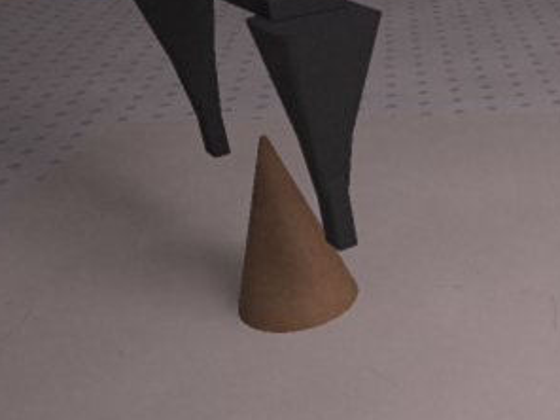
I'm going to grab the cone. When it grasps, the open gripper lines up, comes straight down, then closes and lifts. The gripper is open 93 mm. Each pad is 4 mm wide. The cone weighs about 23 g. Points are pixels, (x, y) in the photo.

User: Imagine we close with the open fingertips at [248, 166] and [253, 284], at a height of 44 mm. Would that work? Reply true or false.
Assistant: false
